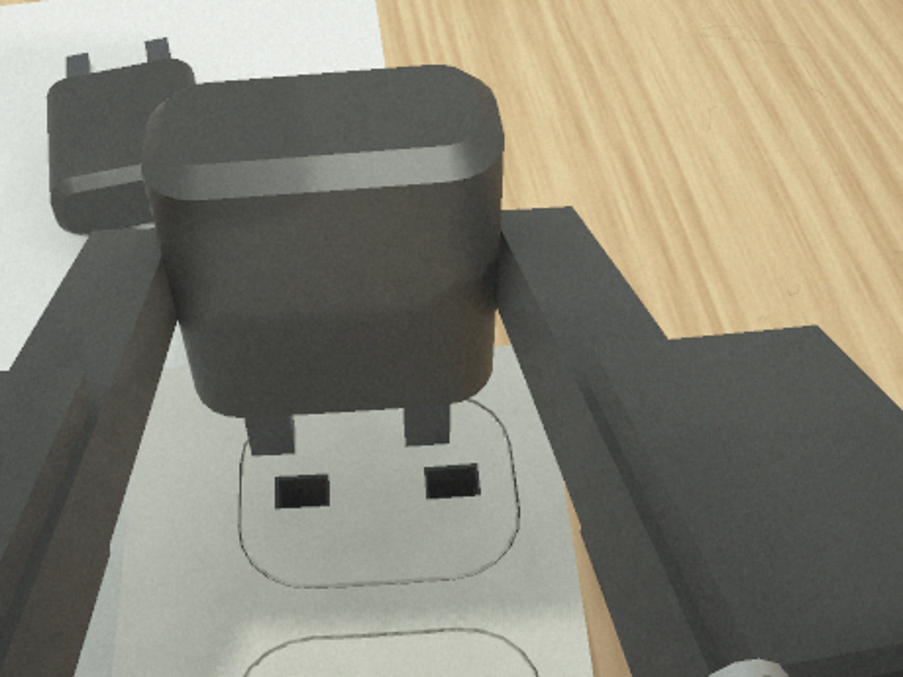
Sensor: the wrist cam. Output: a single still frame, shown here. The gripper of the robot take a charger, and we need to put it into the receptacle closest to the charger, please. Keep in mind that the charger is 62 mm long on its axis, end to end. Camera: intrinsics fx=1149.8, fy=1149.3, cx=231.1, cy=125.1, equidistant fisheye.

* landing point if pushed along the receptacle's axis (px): (352, 465)

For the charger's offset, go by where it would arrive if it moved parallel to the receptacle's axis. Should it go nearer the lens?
Yes

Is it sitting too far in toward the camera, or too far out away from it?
Too far out away from it
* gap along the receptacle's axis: 0.66 cm

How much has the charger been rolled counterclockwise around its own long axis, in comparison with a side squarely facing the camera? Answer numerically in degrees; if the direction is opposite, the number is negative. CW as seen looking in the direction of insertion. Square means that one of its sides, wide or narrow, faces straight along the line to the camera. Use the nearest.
-2

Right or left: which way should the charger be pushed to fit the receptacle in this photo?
It should be pushed to the right.
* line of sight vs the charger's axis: 34 deg
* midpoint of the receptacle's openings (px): (377, 486)
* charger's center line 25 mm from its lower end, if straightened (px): (340, 332)
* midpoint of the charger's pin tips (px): (350, 441)
